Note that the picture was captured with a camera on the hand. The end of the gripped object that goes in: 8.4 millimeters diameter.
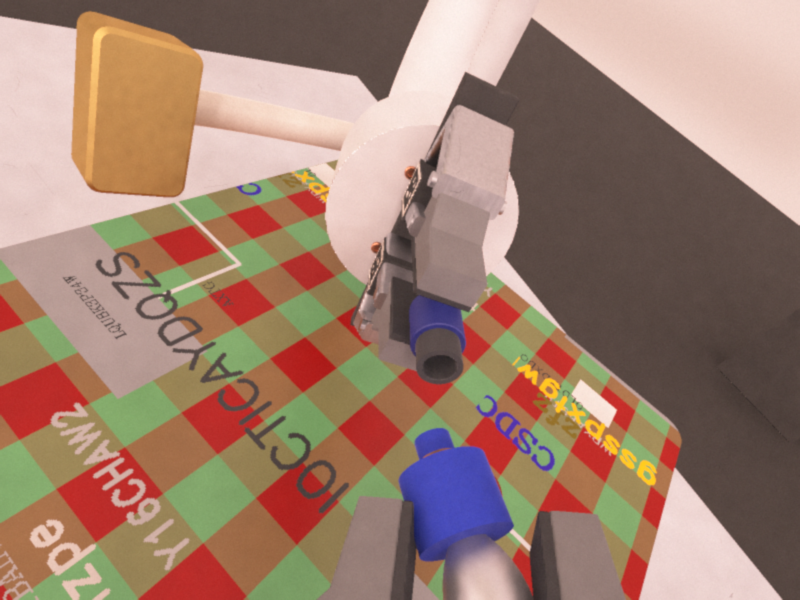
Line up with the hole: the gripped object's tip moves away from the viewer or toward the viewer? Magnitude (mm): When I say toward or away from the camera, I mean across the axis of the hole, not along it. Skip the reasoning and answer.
toward, 2.4 mm

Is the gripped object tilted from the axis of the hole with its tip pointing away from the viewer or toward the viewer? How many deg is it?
toward, 14°

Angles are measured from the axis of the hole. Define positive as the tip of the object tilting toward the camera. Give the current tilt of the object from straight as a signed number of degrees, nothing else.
14

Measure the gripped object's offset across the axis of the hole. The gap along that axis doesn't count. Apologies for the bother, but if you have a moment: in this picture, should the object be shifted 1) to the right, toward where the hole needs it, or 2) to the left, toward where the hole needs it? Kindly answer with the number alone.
1

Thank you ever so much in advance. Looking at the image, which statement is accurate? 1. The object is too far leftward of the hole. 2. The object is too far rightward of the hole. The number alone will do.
1

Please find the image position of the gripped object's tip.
[431, 436]

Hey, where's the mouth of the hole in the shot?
[439, 367]

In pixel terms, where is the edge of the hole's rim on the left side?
[422, 368]

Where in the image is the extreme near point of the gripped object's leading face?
[431, 429]

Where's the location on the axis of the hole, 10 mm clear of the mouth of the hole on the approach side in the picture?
[442, 397]

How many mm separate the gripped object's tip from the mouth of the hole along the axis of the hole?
19.5 mm

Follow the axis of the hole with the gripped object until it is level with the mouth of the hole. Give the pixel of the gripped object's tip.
[427, 375]
